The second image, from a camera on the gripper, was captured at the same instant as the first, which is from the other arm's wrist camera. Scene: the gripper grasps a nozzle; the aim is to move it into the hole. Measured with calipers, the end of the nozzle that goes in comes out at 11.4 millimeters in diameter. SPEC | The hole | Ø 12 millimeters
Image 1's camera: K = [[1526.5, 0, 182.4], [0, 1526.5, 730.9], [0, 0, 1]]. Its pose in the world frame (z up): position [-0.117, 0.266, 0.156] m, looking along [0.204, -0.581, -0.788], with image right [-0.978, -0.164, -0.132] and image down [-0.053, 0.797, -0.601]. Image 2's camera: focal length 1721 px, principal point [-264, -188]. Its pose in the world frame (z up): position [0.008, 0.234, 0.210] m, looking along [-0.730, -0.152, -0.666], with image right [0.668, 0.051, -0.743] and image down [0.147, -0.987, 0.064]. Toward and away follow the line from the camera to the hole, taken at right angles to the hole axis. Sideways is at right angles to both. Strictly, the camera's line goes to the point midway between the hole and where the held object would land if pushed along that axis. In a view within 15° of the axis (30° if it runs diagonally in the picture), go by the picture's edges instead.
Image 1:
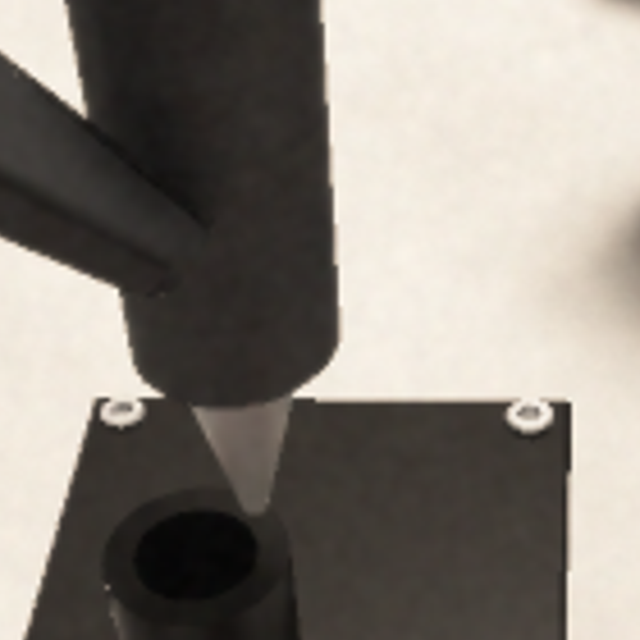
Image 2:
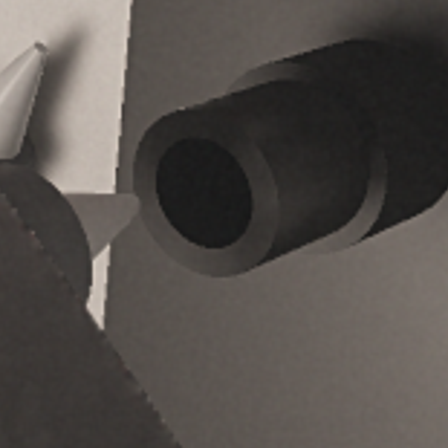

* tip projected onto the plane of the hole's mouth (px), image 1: [259, 539]
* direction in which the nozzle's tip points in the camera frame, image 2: [0.74, -0.10, 0.66]
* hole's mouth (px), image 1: [195, 554]
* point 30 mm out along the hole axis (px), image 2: [27, 259]
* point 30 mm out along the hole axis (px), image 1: [148, 293]
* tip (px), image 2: [131, 203]
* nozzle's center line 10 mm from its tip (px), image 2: [75, 227]
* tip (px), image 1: [255, 506]
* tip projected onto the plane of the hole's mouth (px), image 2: [154, 195]
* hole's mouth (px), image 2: [203, 192]
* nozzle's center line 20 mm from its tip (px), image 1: [233, 328]
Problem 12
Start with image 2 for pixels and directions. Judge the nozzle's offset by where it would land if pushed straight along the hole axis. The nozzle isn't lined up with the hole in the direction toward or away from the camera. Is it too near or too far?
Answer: Too far
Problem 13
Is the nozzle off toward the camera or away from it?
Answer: away
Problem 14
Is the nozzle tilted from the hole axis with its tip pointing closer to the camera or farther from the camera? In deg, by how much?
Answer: 1° closer
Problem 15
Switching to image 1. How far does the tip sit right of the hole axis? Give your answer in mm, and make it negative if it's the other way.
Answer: 6.3
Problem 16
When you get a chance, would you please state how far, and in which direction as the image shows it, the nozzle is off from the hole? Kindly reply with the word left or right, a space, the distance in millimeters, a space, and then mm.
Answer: right 6.3 mm
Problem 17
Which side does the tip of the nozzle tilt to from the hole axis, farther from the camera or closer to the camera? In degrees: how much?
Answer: 2° closer
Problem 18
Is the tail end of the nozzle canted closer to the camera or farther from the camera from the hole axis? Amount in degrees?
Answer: 2° farther
